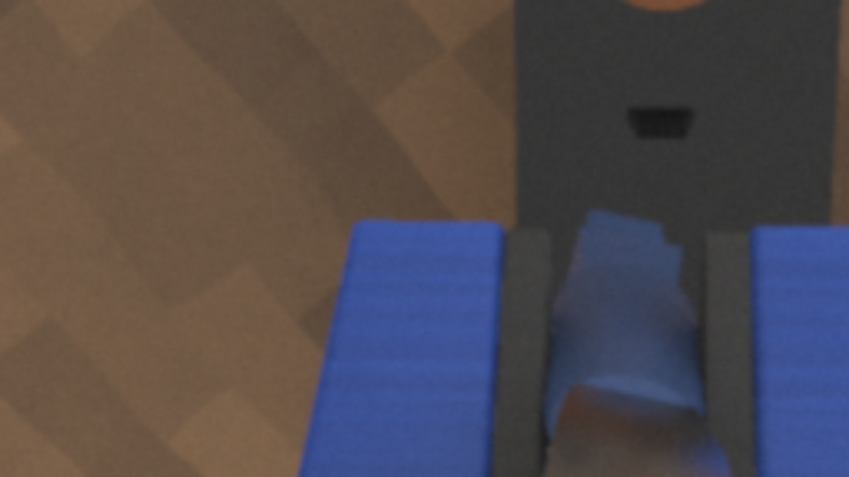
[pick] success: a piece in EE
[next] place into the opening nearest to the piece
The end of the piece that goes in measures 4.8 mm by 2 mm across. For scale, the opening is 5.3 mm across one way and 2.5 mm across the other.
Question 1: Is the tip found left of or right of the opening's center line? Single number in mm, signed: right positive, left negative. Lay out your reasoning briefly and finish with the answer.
Tip at [622, 230], opening at [660, 123]
Gap along the axis ≈ 23.7 mm
Pushed straight in, it lands at [624, 150]
Its miss has a component of 35.9 px left
Scale that way ≈ 13.06 px/mm
Offset = 35.9 / 13.06 = 2.7 mm
Answer: -2.7

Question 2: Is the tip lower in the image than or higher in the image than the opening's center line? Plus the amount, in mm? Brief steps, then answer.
Tip at [622, 230], opening at [660, 123]
Gap along the axis ≈ 23.7 mm
Pushed straight in, it lands at [624, 150]
Its miss has a component of 26.7 px down in the image
Scale that way ≈ 12.85 px/mm
Offset = 26.7 / 12.85 = 2.1 mm
Answer: lower, 2.1 mm

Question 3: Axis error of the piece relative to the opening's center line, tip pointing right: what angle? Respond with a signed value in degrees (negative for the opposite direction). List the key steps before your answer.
Tip at [622, 230]
30 mm back along its center line: [625, 387]
If it were straight, that would be at [619, 383]
The difference has a component of 6.1 px right
At about 19.8 px/mm, that's 6.1 / 19.8 = 0.3 mm
Its rear end leans asin(0.3 / 30) = 1° that way, so its tip points left
Answer: -1

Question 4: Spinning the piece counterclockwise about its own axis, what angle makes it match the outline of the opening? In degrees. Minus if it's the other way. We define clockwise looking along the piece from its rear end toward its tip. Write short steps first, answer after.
Across its tip, its midline runs from [587, 222] to [657, 237]
Matched to the opening, that would run from [586, 229] to [658, 230]
So it's rolled about 12° clockwise
Answer: 12
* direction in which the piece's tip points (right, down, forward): [0.00, -0.34, 0.94]
